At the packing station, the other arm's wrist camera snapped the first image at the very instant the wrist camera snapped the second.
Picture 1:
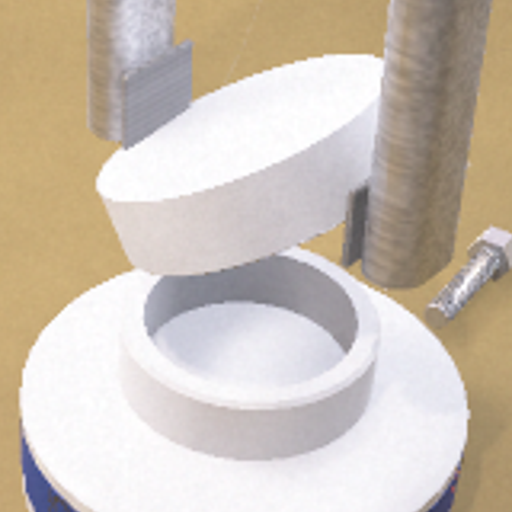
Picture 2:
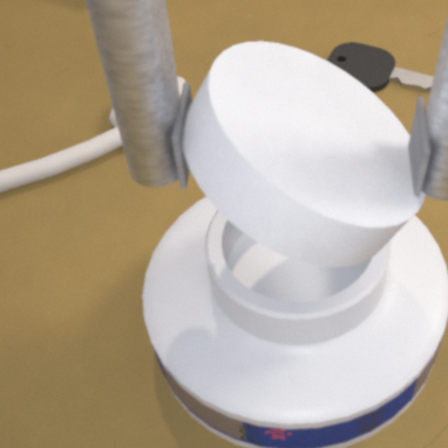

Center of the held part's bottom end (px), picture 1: [269, 199]
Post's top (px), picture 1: [250, 316]
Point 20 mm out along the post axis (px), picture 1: [258, 227]
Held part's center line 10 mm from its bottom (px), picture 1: [248, 147]
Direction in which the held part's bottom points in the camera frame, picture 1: [0.39, 0.82, 0.41]
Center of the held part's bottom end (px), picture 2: [294, 171]
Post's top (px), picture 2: [299, 237]
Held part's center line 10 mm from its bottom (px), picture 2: [316, 141]
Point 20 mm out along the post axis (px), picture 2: [298, 184]
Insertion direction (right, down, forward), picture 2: [-0.07, 0.62, 0.78]
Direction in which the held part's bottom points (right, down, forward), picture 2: [-0.54, 0.59, 0.60]
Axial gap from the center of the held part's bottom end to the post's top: 25.7 mm
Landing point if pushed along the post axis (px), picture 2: [296, 241]
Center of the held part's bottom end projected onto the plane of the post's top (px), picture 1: [258, 315]
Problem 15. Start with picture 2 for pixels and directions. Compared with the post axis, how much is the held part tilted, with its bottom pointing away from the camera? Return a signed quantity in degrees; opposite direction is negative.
-3
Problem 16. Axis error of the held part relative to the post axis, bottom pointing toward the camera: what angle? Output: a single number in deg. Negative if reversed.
3
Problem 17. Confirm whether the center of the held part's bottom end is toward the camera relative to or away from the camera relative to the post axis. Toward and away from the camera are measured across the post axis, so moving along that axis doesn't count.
Toward
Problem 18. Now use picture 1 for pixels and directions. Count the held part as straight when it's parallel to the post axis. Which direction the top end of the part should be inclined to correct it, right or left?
It should be inclined to the right.
